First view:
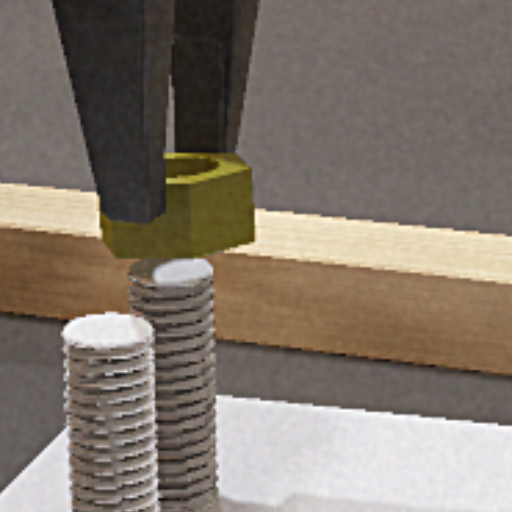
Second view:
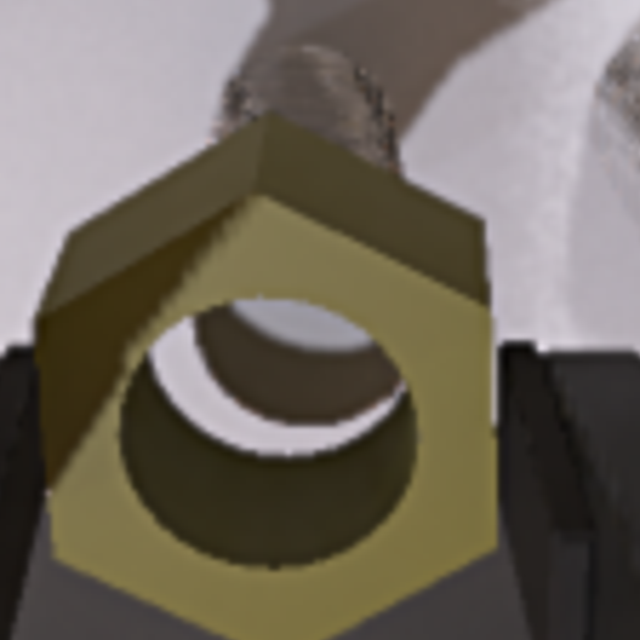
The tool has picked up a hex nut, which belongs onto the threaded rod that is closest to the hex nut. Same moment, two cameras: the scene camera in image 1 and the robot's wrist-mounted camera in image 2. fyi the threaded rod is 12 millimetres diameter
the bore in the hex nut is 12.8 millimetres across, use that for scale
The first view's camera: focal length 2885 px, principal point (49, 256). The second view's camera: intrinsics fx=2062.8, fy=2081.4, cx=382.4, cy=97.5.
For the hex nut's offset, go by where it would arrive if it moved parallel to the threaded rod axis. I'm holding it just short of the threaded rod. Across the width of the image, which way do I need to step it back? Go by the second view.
To the right.
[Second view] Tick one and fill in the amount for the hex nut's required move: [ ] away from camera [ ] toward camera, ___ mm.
Away from camera, 0.7 mm
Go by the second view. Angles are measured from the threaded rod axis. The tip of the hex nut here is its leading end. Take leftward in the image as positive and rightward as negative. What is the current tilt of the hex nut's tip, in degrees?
-3.8°
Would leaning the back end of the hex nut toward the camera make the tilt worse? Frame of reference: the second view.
No
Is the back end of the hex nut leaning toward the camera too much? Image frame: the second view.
No
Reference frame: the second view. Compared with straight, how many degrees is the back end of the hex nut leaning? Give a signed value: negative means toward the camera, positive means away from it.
+4.2°
